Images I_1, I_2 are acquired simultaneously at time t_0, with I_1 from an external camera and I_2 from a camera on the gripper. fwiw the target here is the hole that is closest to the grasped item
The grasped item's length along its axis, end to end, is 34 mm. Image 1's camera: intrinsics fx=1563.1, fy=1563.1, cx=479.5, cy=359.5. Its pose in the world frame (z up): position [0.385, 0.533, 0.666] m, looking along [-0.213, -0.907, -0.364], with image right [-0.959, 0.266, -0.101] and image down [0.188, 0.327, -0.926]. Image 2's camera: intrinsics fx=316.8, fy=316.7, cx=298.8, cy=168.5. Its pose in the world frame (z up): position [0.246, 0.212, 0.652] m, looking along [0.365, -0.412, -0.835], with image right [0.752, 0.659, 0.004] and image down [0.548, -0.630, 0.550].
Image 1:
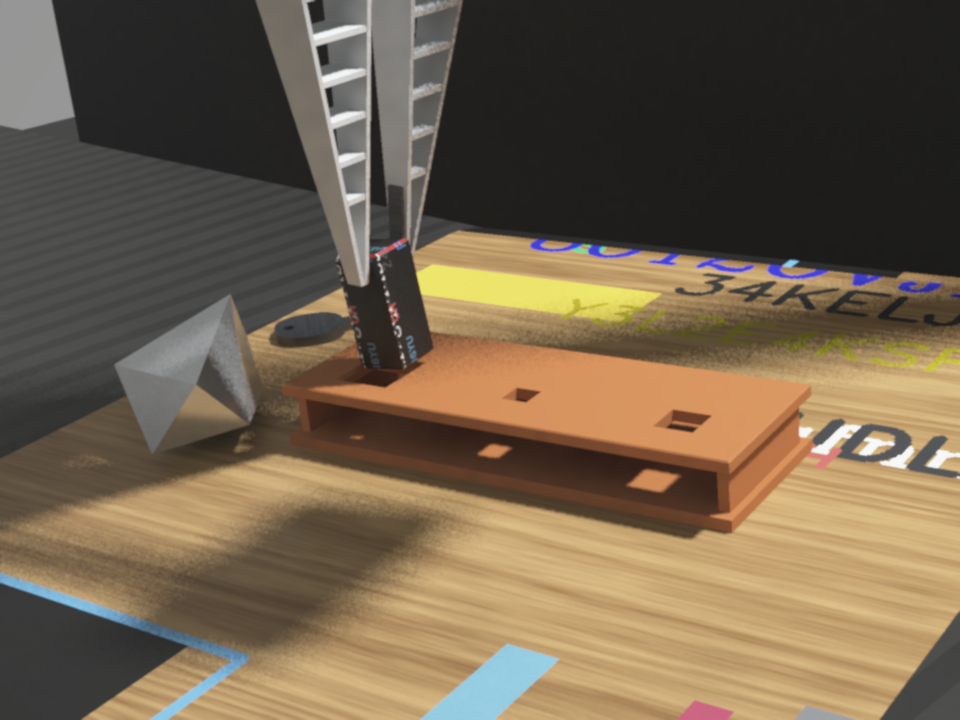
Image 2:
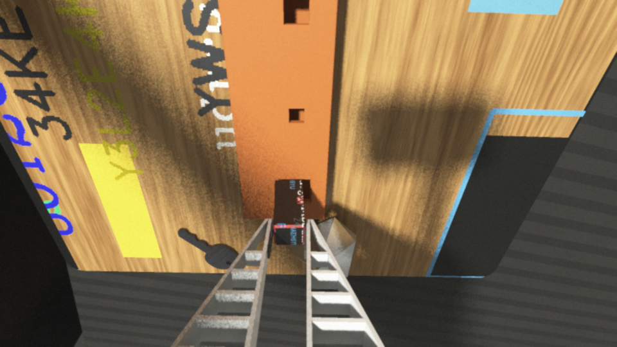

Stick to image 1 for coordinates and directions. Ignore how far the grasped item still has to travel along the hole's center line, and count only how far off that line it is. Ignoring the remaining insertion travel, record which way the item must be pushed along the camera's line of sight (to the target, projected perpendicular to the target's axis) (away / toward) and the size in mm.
Toward, 1.0 mm

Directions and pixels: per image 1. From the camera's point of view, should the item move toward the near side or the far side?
Toward the near side.

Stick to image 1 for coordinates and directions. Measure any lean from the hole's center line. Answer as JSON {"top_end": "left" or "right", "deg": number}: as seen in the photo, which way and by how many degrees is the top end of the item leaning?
{"top_end": "left", "deg": 6}

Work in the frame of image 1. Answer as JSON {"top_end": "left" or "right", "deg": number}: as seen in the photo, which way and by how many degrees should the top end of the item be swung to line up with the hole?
{"top_end": "right", "deg": 6}

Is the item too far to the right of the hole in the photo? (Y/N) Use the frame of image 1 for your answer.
Y

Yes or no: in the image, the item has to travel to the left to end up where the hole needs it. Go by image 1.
Yes
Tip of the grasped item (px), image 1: (398, 360)
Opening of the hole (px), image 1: (378, 372)
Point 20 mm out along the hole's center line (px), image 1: (370, 305)
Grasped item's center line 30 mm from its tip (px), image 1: (374, 259)
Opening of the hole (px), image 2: (296, 191)
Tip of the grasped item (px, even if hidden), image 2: (288, 188)
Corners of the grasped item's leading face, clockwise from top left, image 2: (276, 180), (300, 179), (300, 196), (277, 197)
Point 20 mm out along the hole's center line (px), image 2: (296, 214)
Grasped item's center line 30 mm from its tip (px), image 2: (289, 230)
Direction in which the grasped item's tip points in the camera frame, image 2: [-0.03, -0.64, 0.77]
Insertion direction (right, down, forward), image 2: [0.00, -0.55, 0.84]
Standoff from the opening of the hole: 2.4 mm
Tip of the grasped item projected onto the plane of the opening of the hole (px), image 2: (288, 186)
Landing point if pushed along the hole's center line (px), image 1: (399, 368)
